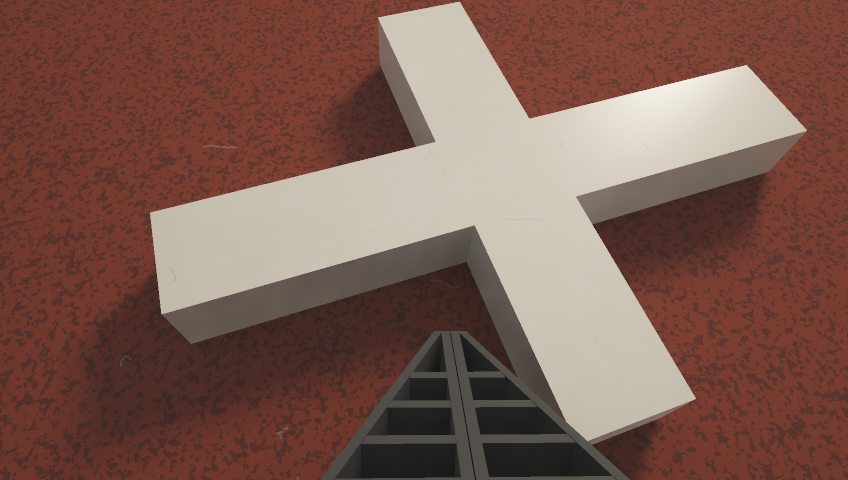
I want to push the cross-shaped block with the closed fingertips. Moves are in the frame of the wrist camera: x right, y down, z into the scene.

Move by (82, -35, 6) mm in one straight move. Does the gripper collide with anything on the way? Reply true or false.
true
